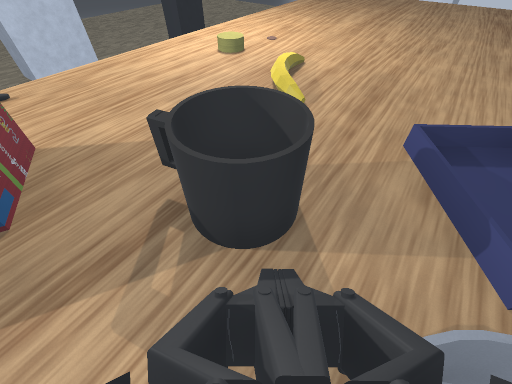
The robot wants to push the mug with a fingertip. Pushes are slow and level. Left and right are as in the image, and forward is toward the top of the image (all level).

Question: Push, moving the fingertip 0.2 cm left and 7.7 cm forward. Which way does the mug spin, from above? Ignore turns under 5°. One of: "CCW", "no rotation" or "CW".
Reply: CCW

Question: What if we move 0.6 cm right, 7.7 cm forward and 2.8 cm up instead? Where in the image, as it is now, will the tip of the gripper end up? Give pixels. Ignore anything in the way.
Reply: [283, 141]

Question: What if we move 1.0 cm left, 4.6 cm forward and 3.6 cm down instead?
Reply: [255, 245]
